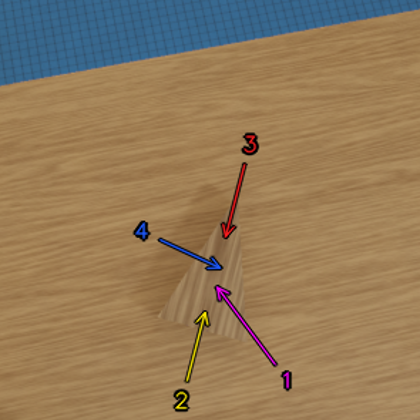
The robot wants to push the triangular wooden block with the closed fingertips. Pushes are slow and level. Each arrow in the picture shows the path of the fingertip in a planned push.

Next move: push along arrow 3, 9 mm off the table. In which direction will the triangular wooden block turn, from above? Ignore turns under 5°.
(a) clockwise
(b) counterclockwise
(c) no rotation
c
